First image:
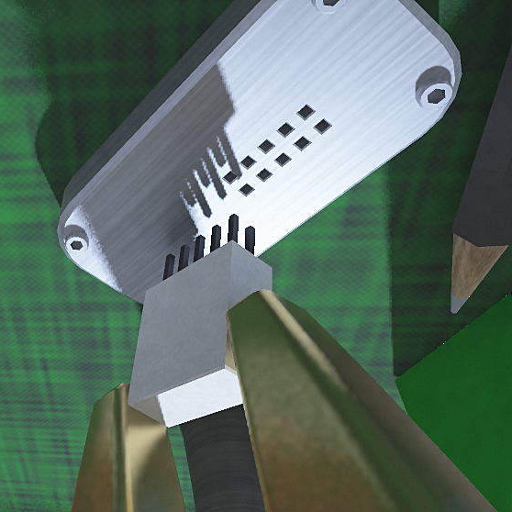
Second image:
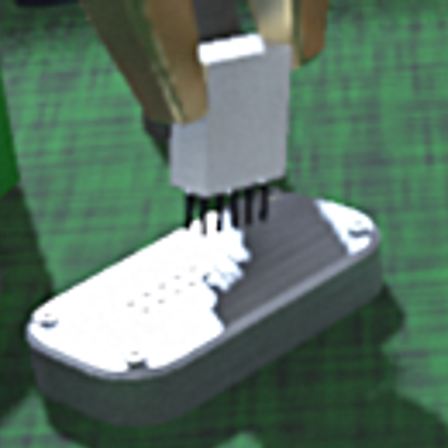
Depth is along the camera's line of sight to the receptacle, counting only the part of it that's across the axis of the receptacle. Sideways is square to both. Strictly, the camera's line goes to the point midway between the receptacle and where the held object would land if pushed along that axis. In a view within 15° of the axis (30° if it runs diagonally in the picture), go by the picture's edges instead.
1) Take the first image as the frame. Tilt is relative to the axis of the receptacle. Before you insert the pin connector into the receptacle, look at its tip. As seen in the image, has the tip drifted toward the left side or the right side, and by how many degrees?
The right side, 10 degrees

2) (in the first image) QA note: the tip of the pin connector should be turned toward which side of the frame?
Left

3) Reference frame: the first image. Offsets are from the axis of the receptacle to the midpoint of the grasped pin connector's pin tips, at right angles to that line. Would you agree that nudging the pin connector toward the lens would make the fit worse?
No

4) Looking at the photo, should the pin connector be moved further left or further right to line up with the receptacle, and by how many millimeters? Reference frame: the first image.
Further right, 12 mm

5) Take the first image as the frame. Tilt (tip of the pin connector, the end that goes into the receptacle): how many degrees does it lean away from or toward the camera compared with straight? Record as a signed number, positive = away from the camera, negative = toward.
-7°
